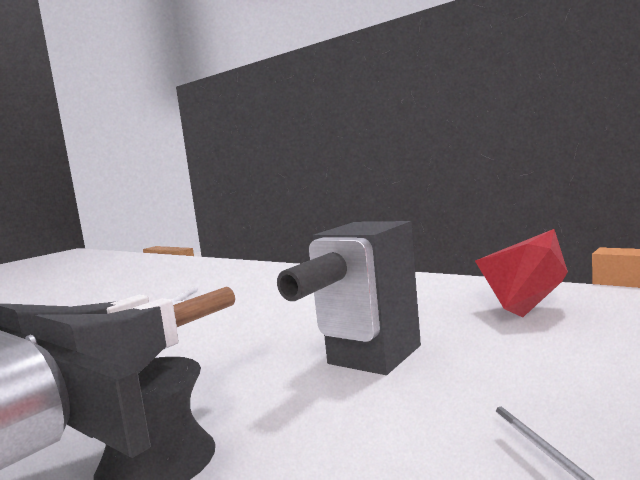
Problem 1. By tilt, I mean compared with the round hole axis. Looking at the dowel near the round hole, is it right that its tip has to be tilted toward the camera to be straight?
No
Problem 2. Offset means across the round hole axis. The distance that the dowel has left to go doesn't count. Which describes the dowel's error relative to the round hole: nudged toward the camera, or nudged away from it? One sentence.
It's nudged away from the camera.
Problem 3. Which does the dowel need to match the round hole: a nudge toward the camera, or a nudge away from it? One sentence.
It needs a nudge toward the camera.
